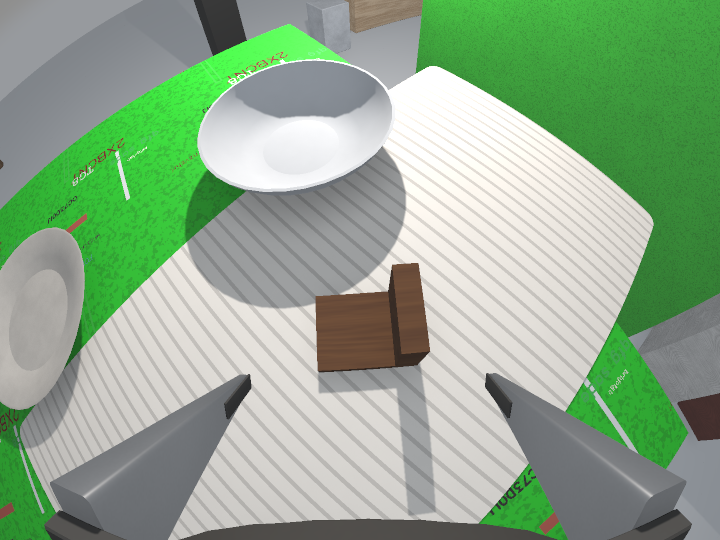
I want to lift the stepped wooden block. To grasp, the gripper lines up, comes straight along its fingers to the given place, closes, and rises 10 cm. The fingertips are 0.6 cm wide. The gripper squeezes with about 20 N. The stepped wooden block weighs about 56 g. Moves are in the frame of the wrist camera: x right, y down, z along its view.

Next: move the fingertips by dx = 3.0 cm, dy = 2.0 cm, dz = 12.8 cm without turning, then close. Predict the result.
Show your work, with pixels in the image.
Open fingertips: [345, 354] and [462, 351]
Their height above the table: 1.3 cm
Way in: clear.
The fingers overlap it by 2.2 cm from their tips.
Width at the pads: 1.7 cm
Once gripped, the pads press on it head-on.
Weight: about 56 g
Center of mass: [387, 323]
The pads can hold that.
Answer: It's held firmly, and lifts cleanly.
